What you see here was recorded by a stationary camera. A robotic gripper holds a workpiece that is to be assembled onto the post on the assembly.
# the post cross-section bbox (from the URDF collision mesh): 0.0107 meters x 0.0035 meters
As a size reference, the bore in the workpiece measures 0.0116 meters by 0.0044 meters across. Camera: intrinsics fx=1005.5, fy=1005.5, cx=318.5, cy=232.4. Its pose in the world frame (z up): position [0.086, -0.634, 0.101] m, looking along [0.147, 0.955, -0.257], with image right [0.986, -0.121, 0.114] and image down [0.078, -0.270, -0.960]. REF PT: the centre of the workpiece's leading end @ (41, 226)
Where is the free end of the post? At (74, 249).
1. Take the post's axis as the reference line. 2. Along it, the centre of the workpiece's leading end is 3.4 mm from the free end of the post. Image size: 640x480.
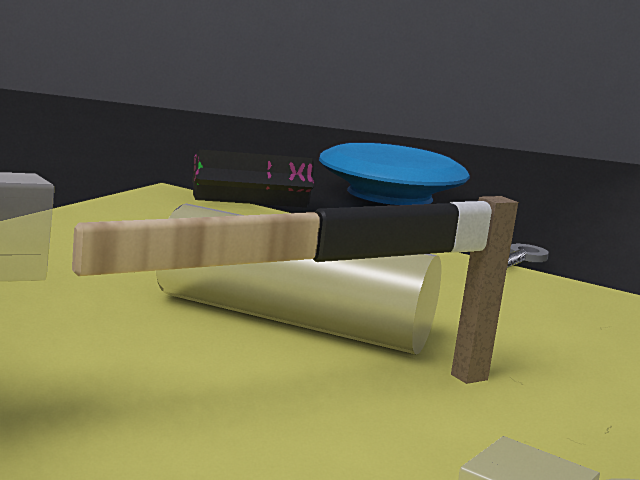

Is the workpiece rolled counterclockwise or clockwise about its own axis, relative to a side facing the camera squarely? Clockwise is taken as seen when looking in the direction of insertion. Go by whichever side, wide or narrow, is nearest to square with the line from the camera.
clockwise

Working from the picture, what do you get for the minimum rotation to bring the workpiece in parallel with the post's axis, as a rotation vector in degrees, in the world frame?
[1, -3, 0]

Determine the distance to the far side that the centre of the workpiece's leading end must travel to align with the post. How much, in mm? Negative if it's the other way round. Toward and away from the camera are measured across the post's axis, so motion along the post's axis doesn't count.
-9

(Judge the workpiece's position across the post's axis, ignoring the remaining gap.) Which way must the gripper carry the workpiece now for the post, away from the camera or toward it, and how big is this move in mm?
Toward the camera, 9 mm.

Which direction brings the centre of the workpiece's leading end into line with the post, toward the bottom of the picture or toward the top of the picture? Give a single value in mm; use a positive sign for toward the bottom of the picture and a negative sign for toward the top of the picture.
5

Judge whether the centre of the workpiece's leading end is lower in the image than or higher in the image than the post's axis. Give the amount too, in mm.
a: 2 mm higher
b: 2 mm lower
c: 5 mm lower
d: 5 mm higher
d

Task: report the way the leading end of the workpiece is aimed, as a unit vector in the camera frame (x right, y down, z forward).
[0.83, 0.00, 0.56]

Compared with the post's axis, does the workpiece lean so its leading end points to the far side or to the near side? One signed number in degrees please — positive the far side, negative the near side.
0.6

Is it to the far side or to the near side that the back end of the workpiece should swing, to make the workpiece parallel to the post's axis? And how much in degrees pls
far side, 0.6 degrees

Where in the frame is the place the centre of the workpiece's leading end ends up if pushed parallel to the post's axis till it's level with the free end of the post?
(57, 225)

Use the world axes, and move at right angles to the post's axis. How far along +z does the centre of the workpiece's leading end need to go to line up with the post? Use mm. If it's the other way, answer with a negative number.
-2

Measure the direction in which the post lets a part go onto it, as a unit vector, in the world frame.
[0.90, 0.43, 0.00]

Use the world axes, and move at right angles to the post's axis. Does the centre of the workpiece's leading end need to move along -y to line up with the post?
yes

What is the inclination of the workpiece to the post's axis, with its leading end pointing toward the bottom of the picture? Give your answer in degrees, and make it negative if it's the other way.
3.0

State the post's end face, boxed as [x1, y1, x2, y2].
[72, 227, 76, 271]
